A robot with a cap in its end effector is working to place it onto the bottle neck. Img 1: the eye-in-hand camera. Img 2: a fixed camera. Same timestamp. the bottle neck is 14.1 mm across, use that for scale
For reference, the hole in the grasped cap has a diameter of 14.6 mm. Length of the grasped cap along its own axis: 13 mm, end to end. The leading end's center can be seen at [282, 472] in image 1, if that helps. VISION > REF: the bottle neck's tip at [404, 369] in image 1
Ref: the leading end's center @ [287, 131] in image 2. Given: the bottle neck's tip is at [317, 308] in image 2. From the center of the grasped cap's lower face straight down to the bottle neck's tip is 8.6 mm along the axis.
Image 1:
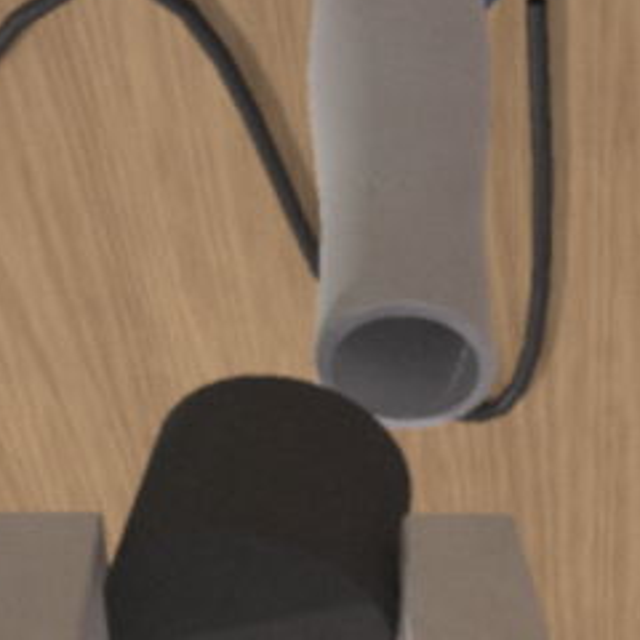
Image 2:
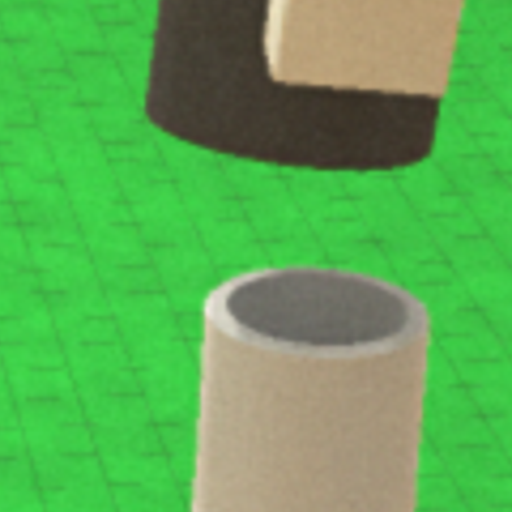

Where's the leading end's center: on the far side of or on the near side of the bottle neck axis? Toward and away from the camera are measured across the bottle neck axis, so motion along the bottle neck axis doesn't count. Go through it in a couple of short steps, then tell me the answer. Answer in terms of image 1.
Image 1: leading end at [282, 472], bottle neck at [404, 369]
Image 2: leading end at [287, 131], bottle neck at [317, 308]
Let g be the gap along the axis, d the offset away from image 1's camera, and s the offset to the right in image 1
s ≈ -8.9 mm
In image 1 it looks 7.2 mm out along the axis: 0.74 g + 0.67 d + 0.04 s = 7.2
In image 2 it looks -2.8 mm across the axis (right is positive): -0.99 d + 0.11 s = -2.8
Solving: g = 8.5 mm, d = 1.8 mm
Answer: far side
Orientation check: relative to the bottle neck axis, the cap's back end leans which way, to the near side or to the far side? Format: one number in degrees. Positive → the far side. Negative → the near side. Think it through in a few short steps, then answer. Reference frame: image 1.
Leading end at [282, 472]
10 mm back along its center line: [255, 591]
If it were straight, that would be at [270, 601]
The difference has a component of 8.4 px to the near side
At about 9.23 px/mm, that's 8.4 / 9.23 = 0.9 mm
Its back end leans asin(0.9 / 10) = 5° that way, so its leading end points to the far side
Answer: -5
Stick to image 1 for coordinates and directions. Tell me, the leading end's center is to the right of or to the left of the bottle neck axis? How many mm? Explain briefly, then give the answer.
Leading end at [282, 472], bottle neck at [404, 369]
Gap along the axis ≈ 8.6 mm
Pushed straight on, it lands at [290, 379]
Its miss has a component of 113.7 px left
Scale that way ≈ 12.85 px/mm
Offset = 113.7 / 12.85 = 8.8 mm
Answer: left, 8.8 mm
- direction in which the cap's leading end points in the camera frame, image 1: [0.17, -0.43, 0.89]
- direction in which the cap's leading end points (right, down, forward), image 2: [-0.11, 0.95, 0.29]
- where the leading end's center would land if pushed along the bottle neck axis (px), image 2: [279, 254]
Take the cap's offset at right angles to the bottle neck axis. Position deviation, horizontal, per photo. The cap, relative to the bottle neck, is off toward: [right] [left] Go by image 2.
Left
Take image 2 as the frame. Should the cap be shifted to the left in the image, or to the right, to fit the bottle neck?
It should be shifted to the right.
